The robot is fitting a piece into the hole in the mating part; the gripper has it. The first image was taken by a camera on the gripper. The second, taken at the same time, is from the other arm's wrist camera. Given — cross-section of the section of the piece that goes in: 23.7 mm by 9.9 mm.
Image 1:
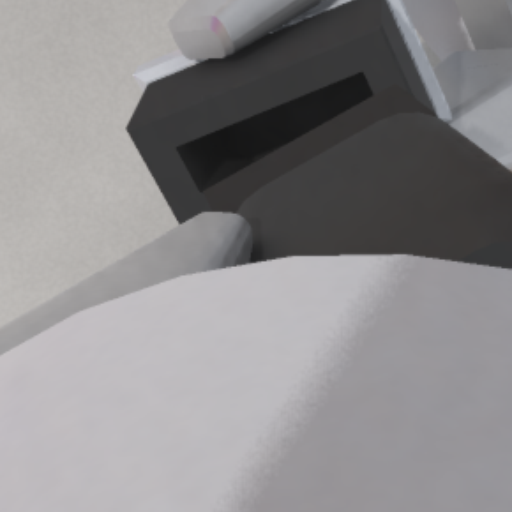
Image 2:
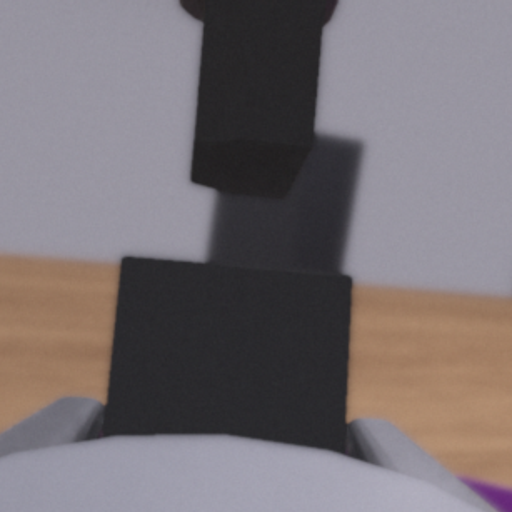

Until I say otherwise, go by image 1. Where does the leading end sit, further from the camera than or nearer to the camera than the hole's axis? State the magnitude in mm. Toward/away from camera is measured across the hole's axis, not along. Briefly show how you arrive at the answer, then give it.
Image 1: leading end at (321, 174), hole at (287, 147)
Image 2: leading end at (245, 172), hole at (233, 330)
Let g be the gap along the axis, d the offset away from image 1's camera, and s the offset to the right in image 1
s ≈ 4.2 mm
In image 1 it looks 2.3 mm out along the axis: 0.35 g + 0.94 d - 0.03 s = 2.3
In image 2 it looks 14.6 mm out along the axis: 0.94 g - 0.18 d + 0.29 s = 14.6
Solving: g = 13.8 mm, d = -2.5 mm
Final answer: 2.5 mm nearer

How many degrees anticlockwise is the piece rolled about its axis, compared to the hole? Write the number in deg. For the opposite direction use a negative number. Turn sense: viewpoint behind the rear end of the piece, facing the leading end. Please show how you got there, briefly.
Across its leading end, its midline runs from (225, 228) to (414, 121)
Matched to the hole, that would run from (223, 223) to (417, 126)
So it's rolled about 3° anticlockwise
Final answer: 3

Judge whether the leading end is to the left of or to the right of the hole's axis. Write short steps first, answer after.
Leading end at (321, 174), hole at (287, 147)
Gap along the axis ≈ 13.8 mm
Pushed straight in, it lands at (325, 131)
Its miss has a component of 35.6 px to the right
Scale that way ≈ 8.53 px/mm
Offset = 35.6 / 8.53 = 4.2 mm
Final answer: right

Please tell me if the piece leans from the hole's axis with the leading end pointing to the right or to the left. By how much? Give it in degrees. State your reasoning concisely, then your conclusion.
Leading end at (321, 174)
20 mm back along its center line: (363, 226)
If it were straight, that would be at (314, 250)
The difference has a component of 45.5 px to the right
At about 10.52 px/mm, that's 45.5 / 10.52 = 4.3 mm
Its rear end leans asin(4.3 / 20) = 12° that way, so its leading end points to the left
Final answer: 12 degrees left

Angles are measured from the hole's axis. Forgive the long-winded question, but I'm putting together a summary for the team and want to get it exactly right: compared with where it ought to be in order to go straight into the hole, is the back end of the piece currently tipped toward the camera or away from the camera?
Toward

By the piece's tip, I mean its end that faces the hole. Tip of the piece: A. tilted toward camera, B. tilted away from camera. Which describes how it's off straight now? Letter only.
B
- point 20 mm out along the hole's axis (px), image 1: (276, 213)
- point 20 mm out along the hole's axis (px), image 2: (247, 137)
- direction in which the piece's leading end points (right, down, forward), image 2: [-0.08, 1.00, -0.02]
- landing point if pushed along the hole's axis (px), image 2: (234, 312)

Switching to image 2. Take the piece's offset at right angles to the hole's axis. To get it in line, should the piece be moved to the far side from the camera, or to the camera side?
To the far side from the camera, 4.9 mm.

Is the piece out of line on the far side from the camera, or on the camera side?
On the camera side, 4.9 mm.
